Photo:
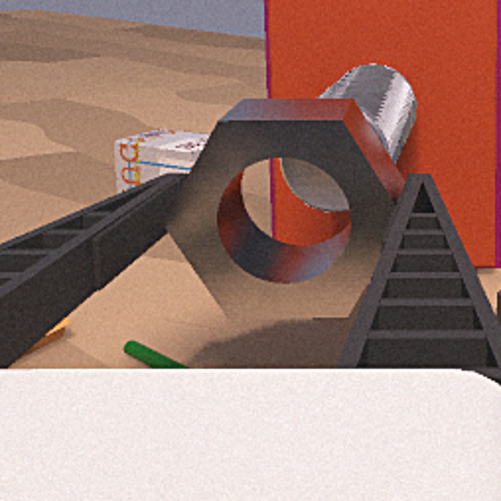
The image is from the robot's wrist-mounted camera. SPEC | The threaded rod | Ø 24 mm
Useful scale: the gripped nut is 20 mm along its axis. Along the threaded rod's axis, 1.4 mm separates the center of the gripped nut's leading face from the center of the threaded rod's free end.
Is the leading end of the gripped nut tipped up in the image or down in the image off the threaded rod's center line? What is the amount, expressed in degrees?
up, 1°
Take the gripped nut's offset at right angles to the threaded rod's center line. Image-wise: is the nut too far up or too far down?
Too far down
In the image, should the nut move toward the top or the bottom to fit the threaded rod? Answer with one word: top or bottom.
top
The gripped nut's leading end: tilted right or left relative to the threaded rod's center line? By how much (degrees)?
left, 3°
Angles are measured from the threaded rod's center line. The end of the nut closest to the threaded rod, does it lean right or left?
It leans left.
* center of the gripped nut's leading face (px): (301, 189)
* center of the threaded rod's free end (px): (334, 159)
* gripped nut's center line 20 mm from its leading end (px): (284, 220)
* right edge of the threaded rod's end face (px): (386, 159)
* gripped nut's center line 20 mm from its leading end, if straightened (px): (278, 219)
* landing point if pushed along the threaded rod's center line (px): (303, 187)
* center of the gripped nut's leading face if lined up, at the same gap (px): (333, 161)
